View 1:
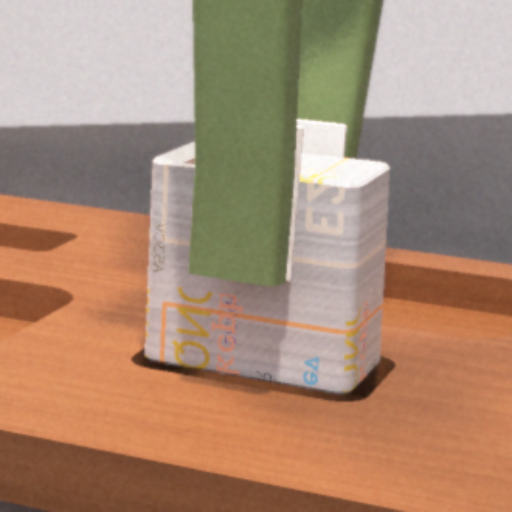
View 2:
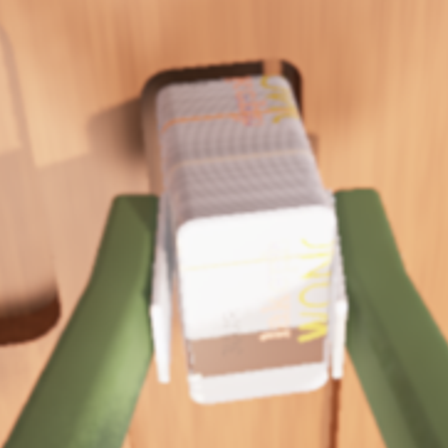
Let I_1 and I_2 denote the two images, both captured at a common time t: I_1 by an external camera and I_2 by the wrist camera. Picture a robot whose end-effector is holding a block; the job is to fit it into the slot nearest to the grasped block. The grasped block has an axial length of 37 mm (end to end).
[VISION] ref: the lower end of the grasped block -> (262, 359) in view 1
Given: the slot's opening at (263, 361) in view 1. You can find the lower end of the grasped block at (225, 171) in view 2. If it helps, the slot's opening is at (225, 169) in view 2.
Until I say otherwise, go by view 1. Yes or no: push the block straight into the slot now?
Yes. It's lined up and straight, so slide it straight in.
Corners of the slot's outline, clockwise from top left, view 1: (121, 363), (180, 322), (402, 359), (360, 406)
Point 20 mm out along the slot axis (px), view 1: (268, 254)
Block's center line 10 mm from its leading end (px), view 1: (265, 306)
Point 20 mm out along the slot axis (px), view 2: (242, 241)
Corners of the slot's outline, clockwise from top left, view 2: (137, 71), (303, 55), (300, 252), (157, 270)
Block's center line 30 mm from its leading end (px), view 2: (251, 283)
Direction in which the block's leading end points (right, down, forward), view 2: [-0.16, -0.63, 0.76]
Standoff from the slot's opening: 0.2 mm
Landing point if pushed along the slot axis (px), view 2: (225, 170)
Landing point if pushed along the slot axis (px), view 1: (262, 361)
